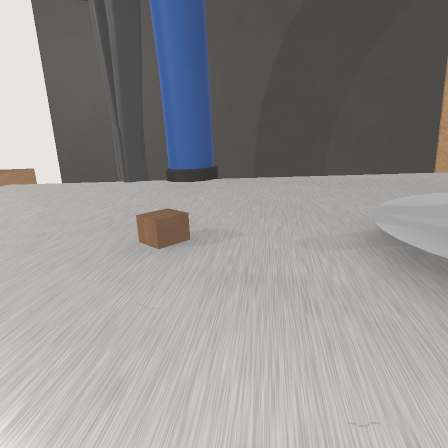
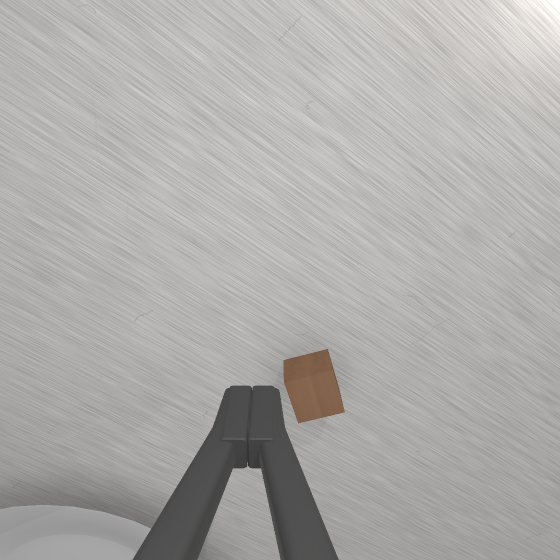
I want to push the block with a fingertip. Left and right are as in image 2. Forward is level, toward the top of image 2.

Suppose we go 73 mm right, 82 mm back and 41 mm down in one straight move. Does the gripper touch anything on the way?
No
